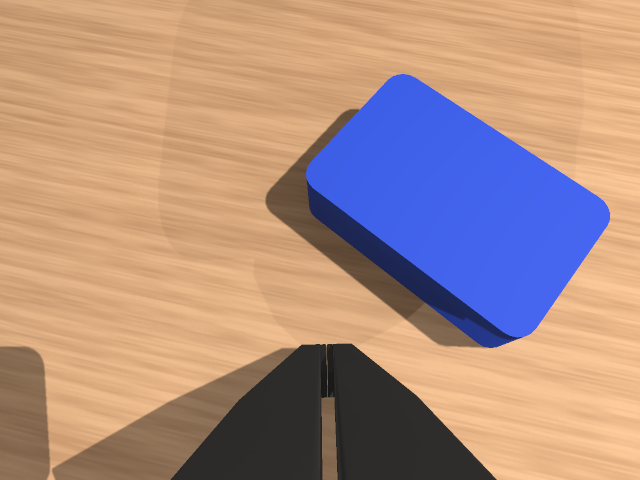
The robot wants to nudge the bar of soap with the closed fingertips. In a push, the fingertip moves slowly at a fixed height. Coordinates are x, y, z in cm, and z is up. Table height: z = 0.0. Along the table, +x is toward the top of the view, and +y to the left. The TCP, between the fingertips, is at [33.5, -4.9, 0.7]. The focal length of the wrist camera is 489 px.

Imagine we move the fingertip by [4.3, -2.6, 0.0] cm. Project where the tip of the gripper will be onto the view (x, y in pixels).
[400, 229]

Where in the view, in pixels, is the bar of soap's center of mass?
[446, 208]

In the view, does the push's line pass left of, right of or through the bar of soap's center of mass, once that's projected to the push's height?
Left of it

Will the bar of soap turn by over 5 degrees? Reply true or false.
true

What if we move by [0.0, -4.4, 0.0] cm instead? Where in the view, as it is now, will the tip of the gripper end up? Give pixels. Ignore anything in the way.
[464, 356]

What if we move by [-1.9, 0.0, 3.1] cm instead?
[326, 421]

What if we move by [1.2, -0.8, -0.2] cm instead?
[351, 320]

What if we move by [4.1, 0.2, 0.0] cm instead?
[320, 235]

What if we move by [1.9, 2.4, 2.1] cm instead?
[245, 283]

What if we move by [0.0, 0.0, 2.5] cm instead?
[326, 345]
